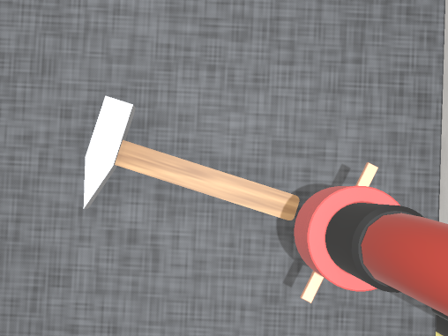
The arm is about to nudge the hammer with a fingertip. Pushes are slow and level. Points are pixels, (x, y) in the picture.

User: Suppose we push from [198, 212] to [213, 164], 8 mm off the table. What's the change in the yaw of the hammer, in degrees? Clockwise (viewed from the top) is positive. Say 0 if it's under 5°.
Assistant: -23
